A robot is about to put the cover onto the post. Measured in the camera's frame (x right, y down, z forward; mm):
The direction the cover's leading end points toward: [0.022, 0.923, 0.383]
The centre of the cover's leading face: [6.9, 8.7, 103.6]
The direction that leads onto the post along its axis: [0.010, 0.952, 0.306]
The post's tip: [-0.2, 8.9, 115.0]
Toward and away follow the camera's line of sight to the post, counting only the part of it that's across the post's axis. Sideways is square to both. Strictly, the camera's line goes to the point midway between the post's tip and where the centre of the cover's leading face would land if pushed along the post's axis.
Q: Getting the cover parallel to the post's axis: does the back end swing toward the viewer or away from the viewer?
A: away
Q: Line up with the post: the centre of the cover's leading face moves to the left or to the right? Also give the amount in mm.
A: 7.4 mm left
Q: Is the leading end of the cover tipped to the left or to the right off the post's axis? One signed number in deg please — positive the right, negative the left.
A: 1
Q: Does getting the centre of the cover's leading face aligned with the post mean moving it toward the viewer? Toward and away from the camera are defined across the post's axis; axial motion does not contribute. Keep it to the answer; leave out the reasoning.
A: no
